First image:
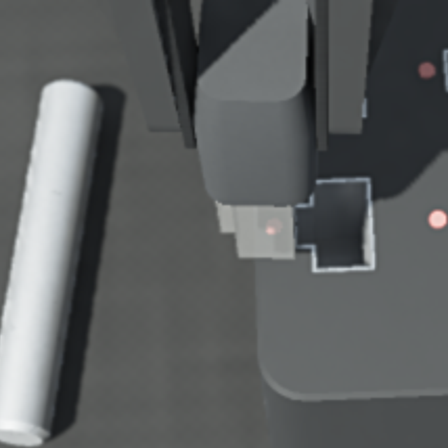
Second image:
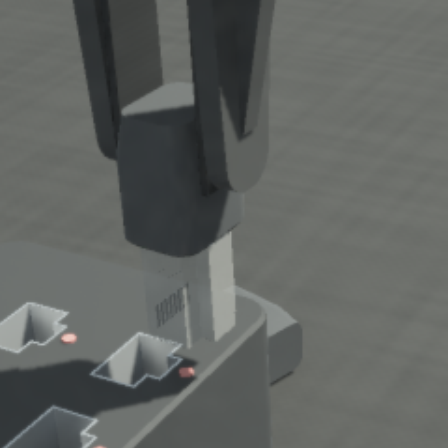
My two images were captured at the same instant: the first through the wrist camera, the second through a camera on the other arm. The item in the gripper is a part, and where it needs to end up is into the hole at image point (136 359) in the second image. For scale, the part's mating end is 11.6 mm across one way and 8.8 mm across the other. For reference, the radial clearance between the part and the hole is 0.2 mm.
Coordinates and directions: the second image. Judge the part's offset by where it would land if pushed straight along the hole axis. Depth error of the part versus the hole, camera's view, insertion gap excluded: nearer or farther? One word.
nearer
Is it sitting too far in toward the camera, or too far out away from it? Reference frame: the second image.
Too far in toward the camera
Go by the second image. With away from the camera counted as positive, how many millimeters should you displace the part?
4 mm
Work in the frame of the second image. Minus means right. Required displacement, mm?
9 mm
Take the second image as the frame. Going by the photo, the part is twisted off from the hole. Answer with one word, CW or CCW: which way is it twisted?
CW
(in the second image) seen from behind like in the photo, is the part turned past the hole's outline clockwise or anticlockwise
clockwise
